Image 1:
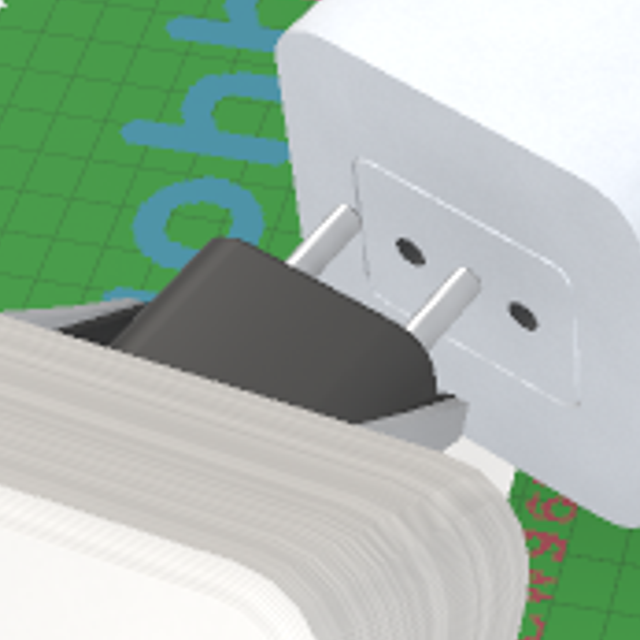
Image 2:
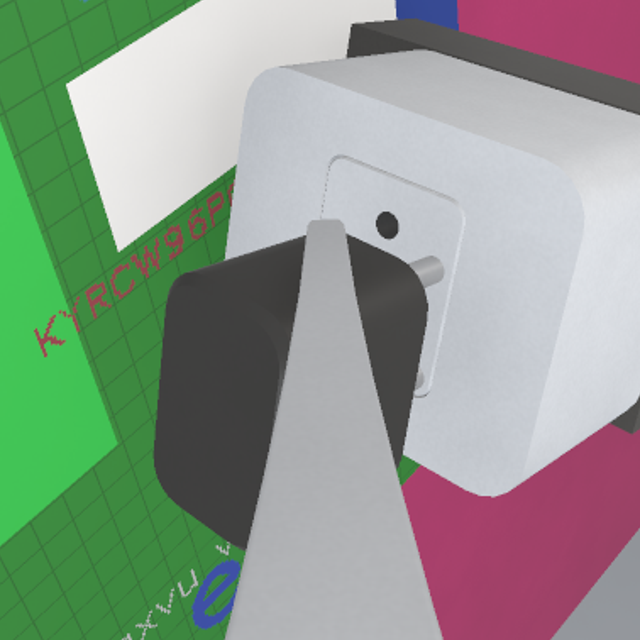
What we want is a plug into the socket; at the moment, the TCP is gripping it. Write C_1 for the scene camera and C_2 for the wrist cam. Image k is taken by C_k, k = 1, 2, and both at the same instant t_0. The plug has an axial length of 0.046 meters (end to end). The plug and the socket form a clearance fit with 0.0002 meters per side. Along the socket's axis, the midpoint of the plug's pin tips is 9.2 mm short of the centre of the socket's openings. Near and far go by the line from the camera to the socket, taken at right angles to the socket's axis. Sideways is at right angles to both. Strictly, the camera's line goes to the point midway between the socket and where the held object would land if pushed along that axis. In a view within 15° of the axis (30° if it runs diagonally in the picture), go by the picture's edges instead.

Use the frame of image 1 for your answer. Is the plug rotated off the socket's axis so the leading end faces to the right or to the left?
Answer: left
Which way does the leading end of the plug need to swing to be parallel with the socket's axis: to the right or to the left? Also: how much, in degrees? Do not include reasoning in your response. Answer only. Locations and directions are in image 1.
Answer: right, 2 deg
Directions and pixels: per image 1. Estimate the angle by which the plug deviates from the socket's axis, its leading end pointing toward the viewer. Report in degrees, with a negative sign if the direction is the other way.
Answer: 0
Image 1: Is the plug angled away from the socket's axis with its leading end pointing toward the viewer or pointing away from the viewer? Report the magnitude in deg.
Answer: 0 deg
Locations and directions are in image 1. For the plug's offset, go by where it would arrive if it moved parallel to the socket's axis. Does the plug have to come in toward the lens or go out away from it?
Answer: out
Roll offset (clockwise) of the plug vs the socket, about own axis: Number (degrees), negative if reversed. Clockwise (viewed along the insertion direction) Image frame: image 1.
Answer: 0
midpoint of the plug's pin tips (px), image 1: (410, 245)
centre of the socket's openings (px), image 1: (466, 284)
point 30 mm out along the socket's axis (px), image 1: (321, 434)
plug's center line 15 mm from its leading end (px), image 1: (338, 325)
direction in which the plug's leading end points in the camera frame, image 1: [0.56, -0.62, 0.56]
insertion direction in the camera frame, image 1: [0.58, -0.59, 0.56]
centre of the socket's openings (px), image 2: (378, 276)
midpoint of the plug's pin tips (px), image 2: (424, 322)
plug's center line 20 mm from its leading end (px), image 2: (342, 359)
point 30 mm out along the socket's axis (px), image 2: (259, 318)
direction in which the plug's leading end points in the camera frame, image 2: [0.67, -0.21, 0.71]
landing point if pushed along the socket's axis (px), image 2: (456, 309)
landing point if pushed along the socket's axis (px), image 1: (454, 200)
